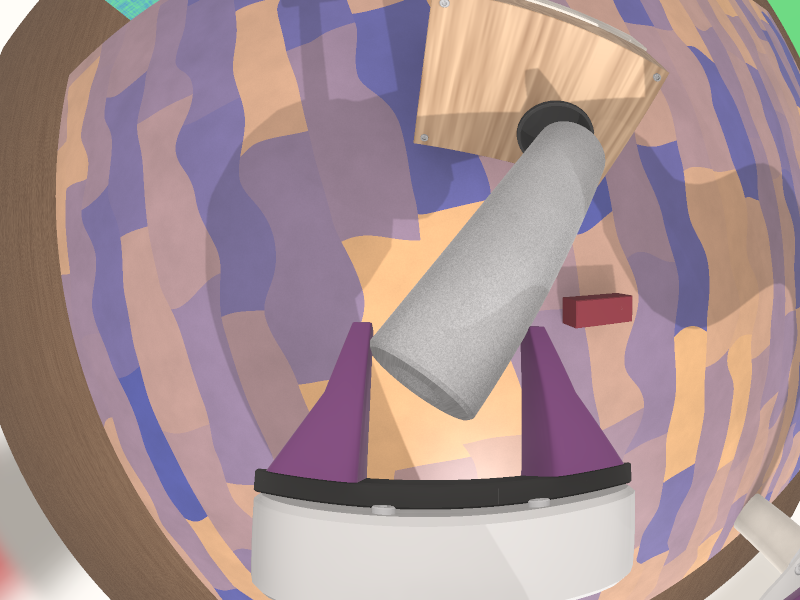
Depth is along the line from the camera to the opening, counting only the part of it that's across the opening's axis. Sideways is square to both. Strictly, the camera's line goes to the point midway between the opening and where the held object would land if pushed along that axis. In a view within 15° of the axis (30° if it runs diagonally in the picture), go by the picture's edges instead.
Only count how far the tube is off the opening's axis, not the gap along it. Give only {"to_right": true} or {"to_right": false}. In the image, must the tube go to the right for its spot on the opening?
{"to_right": false}
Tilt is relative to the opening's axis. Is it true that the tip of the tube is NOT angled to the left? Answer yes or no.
yes
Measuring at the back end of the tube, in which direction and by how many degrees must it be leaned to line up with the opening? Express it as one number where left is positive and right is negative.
-24°
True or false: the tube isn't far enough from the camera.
False
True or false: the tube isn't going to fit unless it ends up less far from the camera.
True
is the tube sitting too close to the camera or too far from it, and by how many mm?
too far from the camera, 6 mm
